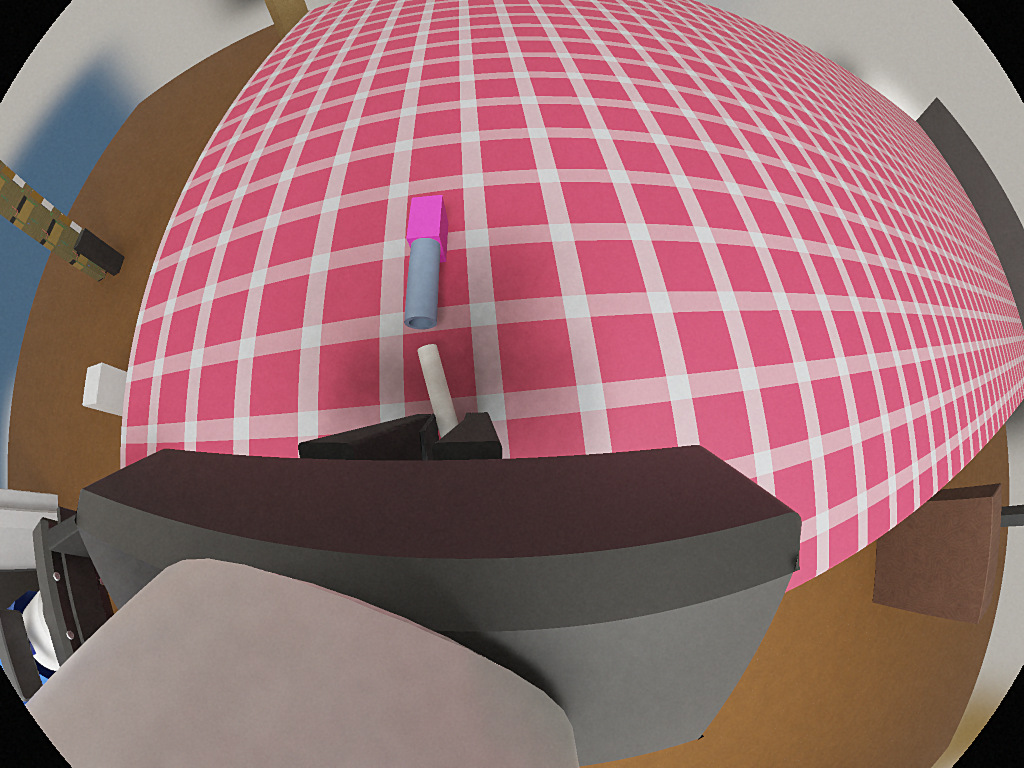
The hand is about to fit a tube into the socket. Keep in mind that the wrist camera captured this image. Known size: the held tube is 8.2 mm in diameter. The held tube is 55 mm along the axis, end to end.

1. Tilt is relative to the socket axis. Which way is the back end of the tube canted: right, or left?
It's canted right.

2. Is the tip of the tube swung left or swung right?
It's swung left.

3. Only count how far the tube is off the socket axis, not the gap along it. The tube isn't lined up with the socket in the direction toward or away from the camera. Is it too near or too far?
Too near

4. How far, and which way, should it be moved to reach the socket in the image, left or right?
3.1 mm left

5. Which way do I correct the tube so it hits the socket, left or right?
left
